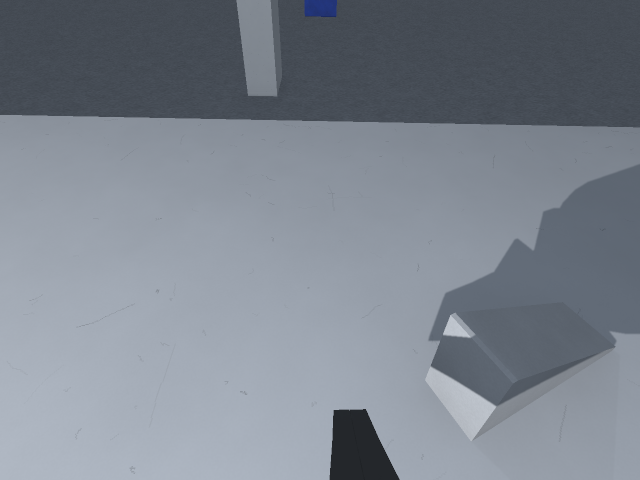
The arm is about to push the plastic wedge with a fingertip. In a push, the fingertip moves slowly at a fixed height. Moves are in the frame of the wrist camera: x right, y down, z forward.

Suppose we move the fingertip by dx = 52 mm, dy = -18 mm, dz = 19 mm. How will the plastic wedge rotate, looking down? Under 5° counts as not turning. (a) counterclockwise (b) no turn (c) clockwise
b

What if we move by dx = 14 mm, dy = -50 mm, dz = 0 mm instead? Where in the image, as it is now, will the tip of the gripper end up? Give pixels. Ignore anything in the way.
[399, 247]

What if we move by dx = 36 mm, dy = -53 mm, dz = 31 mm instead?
[443, 237]
